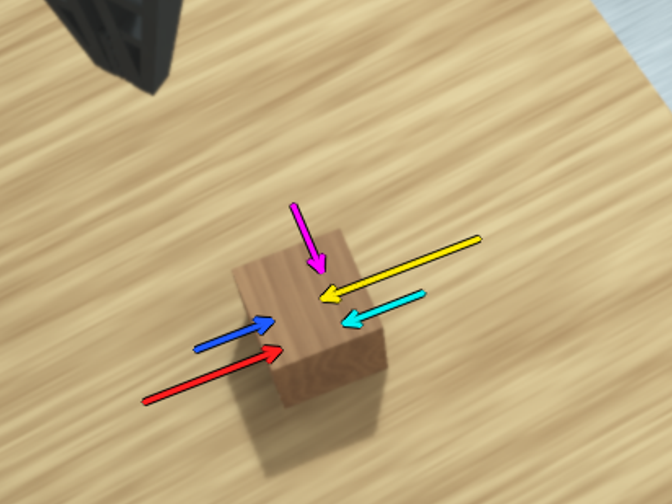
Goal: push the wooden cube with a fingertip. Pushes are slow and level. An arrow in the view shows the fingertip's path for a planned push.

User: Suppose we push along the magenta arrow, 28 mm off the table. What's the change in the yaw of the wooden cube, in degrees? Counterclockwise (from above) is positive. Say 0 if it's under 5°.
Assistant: -23
